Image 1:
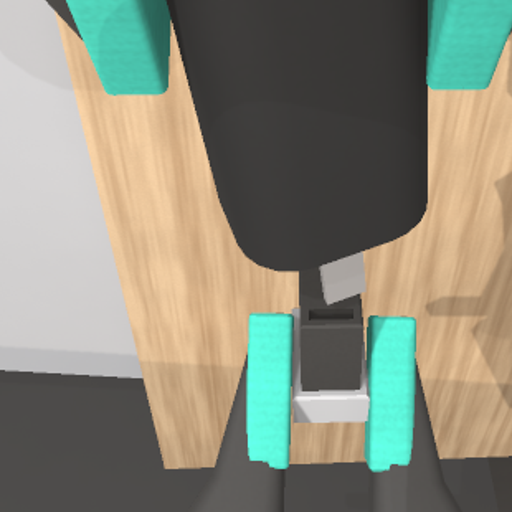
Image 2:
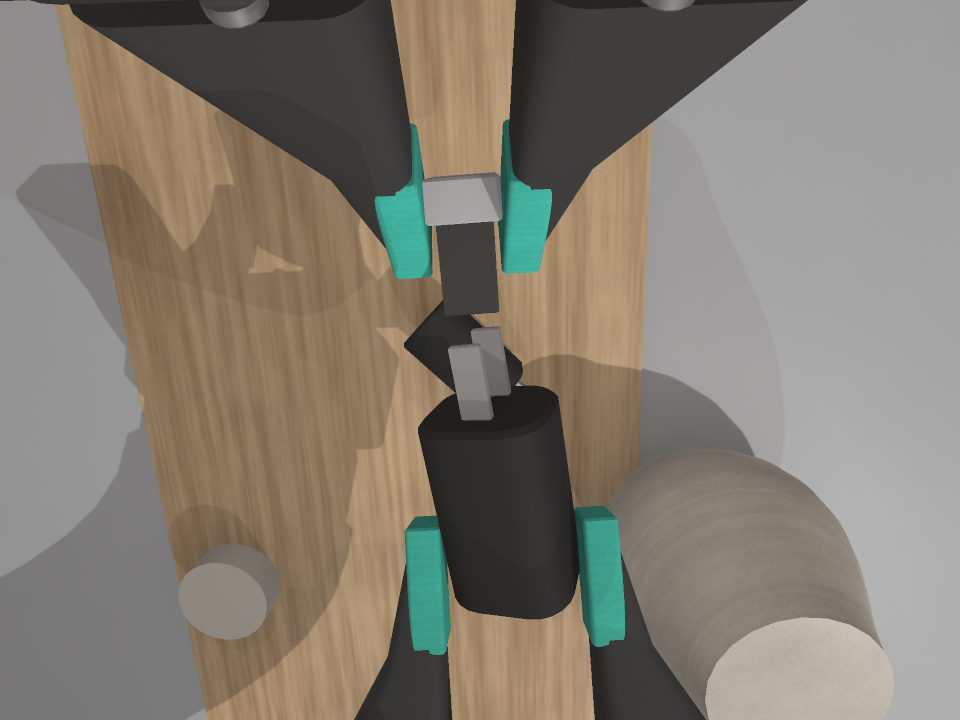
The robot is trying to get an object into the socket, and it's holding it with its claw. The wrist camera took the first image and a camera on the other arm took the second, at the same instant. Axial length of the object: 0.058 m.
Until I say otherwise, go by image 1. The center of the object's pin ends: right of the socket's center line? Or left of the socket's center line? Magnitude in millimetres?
Right, 0.1 mm

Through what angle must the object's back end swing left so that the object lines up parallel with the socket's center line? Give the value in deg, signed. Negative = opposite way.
-5

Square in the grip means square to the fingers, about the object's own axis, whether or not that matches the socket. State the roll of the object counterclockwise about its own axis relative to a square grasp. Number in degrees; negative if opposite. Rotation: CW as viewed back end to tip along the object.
19

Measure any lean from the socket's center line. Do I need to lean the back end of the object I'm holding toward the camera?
No.

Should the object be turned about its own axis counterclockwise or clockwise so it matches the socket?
Clockwise

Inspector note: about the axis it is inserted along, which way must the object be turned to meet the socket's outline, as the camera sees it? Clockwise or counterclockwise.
clockwise

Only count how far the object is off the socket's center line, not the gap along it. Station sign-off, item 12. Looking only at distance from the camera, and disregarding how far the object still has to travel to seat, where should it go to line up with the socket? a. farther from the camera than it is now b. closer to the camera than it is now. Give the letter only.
a
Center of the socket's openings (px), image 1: [329, 285]
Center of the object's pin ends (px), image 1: [330, 266]
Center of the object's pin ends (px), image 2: [475, 335]
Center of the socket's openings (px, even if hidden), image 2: [472, 302]
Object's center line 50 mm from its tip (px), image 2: [513, 546]
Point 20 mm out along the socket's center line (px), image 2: [480, 393]
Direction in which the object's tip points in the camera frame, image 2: [-0.17, -0.95, -0.27]
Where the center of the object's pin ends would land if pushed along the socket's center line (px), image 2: [472, 305]
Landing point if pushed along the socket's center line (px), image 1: [330, 294]

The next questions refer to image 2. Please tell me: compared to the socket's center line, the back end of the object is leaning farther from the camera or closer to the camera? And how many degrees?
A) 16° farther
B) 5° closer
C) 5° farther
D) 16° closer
B

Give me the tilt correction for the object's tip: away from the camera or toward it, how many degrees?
Toward the camera, 5°
